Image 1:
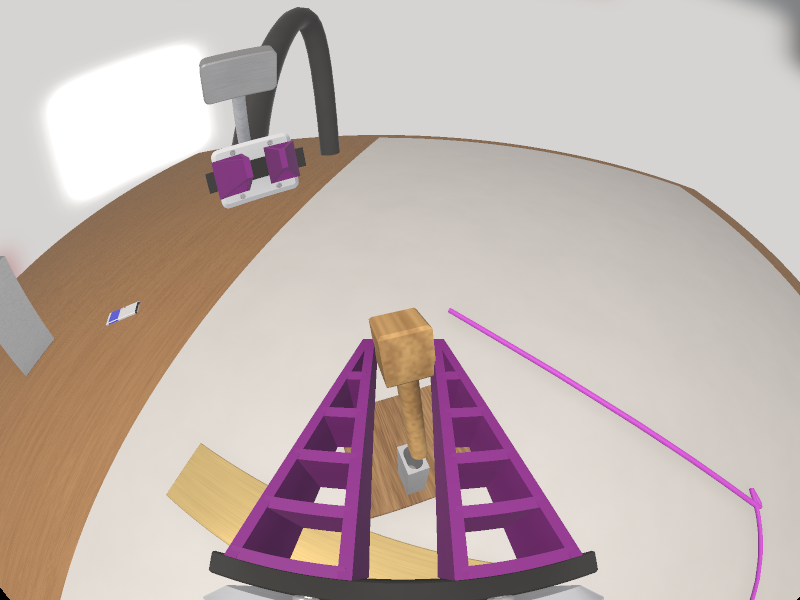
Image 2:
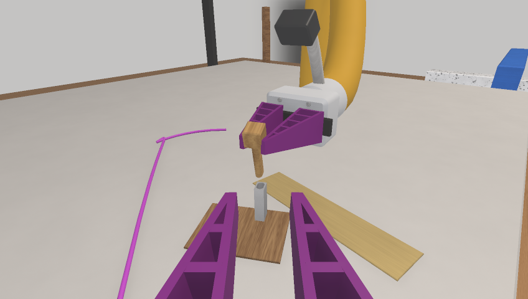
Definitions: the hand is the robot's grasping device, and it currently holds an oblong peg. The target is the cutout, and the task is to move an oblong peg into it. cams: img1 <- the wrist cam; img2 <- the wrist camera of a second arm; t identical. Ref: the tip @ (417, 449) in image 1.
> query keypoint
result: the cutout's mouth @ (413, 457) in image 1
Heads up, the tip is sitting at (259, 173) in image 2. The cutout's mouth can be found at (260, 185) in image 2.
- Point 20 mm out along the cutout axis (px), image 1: (414, 440)
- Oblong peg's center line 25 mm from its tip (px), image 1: (410, 405)
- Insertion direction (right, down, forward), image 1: [0.00, 0.78, 0.63]
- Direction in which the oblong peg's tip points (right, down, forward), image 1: [0.12, 0.93, 0.35]
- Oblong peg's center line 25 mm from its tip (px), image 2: (257, 155)
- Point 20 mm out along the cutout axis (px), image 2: (260, 168)
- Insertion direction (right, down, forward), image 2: [0.01, 0.91, 0.42]
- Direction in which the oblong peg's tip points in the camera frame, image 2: [0.08, 0.72, 0.69]
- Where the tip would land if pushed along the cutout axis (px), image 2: (259, 184)
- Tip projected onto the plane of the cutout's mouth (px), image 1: (416, 460)
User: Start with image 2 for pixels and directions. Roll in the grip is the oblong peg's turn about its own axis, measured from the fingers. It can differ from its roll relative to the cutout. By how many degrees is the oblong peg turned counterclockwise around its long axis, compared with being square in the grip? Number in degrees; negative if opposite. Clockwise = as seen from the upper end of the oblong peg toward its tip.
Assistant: 15
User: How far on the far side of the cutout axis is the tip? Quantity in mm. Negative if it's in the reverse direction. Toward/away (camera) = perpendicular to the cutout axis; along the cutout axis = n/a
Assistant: 2.0
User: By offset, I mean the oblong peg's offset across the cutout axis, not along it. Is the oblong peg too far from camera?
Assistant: Yes
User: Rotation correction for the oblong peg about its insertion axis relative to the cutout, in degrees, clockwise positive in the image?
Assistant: -4
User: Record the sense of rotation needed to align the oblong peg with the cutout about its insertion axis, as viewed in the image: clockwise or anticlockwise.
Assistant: anticlockwise
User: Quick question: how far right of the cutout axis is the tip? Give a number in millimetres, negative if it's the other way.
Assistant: -0.4
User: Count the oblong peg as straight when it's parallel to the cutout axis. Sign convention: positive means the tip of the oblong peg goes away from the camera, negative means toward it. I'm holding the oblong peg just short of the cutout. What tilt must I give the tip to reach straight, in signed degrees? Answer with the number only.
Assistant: -19
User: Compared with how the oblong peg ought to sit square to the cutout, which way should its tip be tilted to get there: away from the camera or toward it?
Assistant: Toward it
